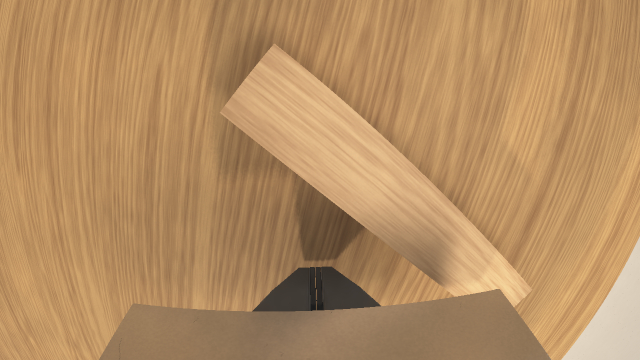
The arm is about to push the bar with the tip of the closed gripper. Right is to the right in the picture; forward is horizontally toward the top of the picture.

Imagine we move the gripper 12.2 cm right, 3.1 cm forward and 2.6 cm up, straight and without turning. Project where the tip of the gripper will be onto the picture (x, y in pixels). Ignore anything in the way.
[584, 226]

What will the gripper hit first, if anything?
The bar

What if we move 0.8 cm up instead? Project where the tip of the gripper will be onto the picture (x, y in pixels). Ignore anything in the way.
[315, 286]
